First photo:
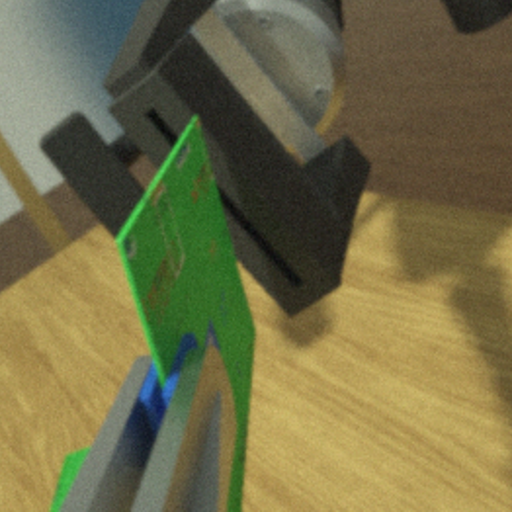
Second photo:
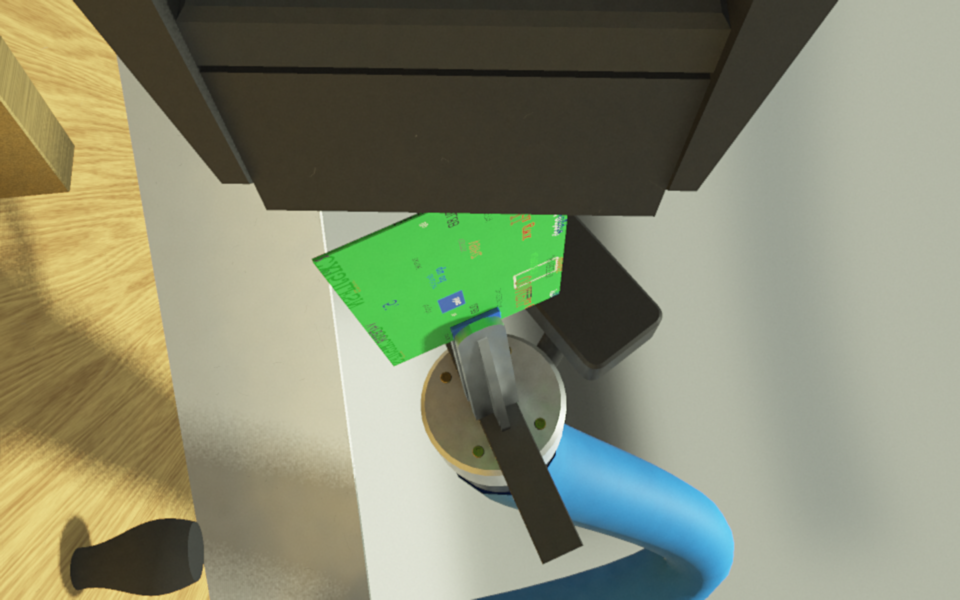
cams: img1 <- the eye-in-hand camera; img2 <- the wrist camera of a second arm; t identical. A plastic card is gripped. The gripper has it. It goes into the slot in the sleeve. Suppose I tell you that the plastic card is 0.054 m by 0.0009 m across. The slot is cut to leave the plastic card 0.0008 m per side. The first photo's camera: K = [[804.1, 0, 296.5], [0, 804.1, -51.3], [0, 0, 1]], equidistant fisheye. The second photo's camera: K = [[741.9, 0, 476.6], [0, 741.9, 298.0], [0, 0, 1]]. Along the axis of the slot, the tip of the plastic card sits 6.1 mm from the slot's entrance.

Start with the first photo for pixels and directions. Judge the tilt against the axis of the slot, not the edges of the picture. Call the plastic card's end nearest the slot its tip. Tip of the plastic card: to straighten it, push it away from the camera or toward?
Toward
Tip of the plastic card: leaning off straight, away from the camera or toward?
Away
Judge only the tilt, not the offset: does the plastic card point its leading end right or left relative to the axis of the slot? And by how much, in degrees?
1 degree left
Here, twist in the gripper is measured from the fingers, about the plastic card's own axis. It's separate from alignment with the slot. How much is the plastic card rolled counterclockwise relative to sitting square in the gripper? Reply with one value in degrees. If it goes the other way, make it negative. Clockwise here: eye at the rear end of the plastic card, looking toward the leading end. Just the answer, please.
0
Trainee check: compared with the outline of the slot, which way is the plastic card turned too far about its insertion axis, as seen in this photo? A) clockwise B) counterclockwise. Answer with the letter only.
A
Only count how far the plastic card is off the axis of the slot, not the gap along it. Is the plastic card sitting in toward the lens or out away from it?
out
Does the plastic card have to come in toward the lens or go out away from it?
in
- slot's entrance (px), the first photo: (225, 202)
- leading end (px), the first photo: (225, 227)
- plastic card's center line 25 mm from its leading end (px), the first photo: (216, 266)
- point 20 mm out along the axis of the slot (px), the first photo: (213, 239)
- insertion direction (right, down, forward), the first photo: [0.04, -0.10, 0.99]
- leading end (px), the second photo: (444, 203)
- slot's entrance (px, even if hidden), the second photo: (461, 177)
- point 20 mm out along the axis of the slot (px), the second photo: (463, 232)
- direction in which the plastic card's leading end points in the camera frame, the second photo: [-0.07, -0.31, -0.95]
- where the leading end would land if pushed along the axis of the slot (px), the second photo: (442, 185)
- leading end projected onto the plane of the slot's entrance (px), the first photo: (228, 216)
